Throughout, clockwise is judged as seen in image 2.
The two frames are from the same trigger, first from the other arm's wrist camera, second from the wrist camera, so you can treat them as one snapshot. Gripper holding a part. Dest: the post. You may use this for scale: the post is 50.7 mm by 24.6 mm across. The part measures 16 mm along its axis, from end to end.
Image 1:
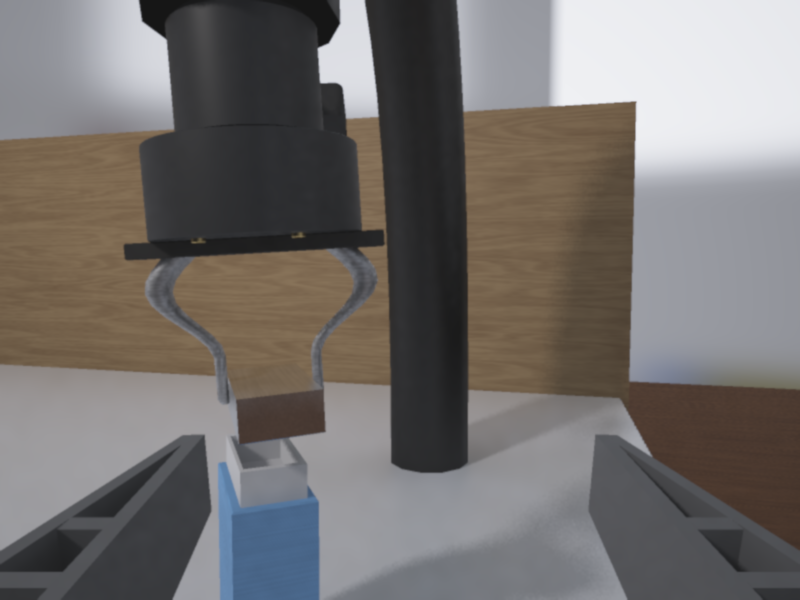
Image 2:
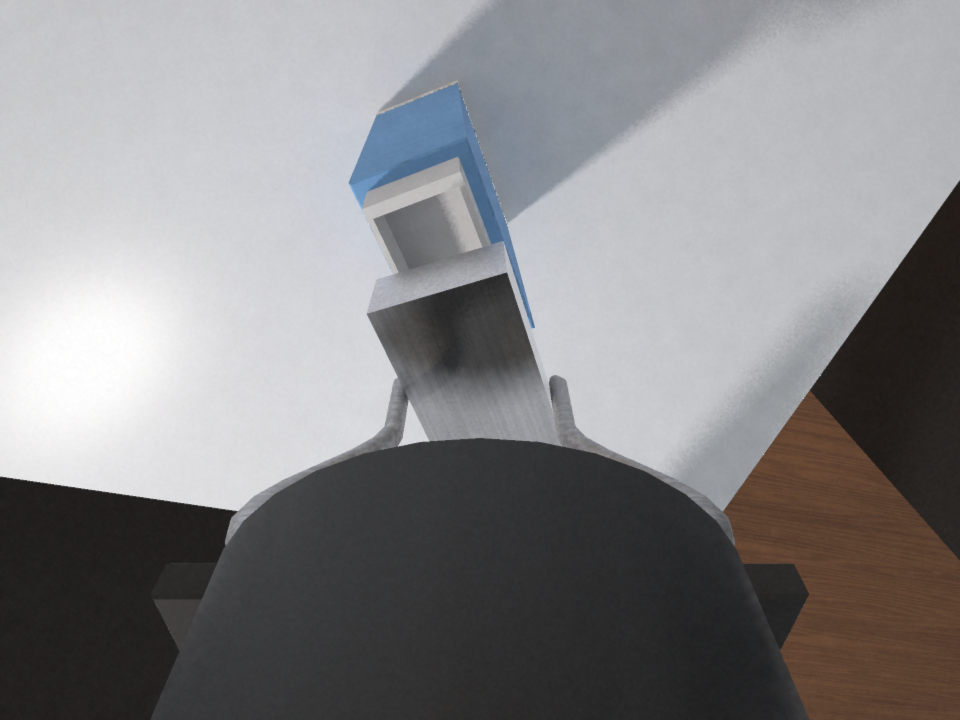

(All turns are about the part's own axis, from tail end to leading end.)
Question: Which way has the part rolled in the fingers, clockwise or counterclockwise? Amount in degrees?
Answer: counterclockwise, 18°
